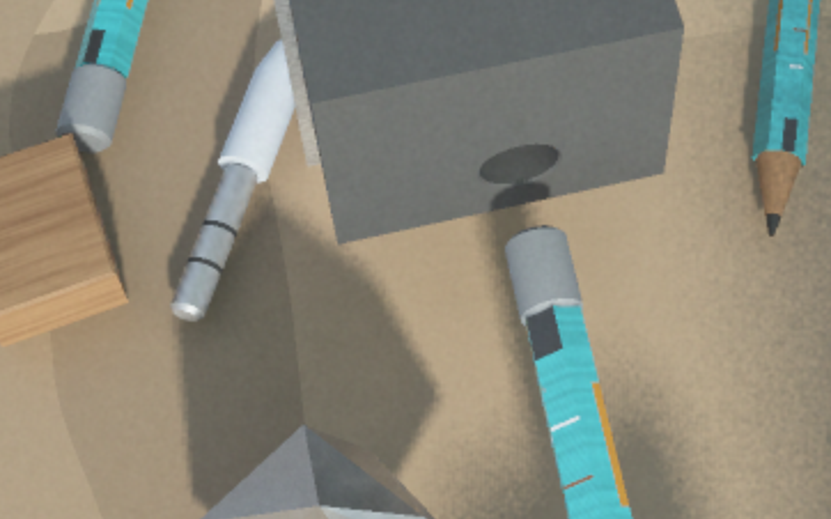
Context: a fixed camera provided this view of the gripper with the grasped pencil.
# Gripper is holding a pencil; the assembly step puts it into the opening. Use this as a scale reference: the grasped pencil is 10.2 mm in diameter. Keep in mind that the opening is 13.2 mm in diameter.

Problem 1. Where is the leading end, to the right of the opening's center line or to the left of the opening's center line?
left
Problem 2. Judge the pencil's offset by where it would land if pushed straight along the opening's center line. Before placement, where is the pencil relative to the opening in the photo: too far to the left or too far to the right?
It's too far to the left.
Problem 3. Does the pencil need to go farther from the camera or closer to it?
Closer to the camera, by 5 mm.
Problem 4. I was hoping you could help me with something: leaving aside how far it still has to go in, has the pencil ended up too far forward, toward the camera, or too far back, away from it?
back
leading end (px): [534, 237]
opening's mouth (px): [520, 166]
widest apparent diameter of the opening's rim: 81 px
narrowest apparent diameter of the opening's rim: 36 px
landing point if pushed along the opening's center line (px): [519, 179]
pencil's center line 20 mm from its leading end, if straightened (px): [563, 350]
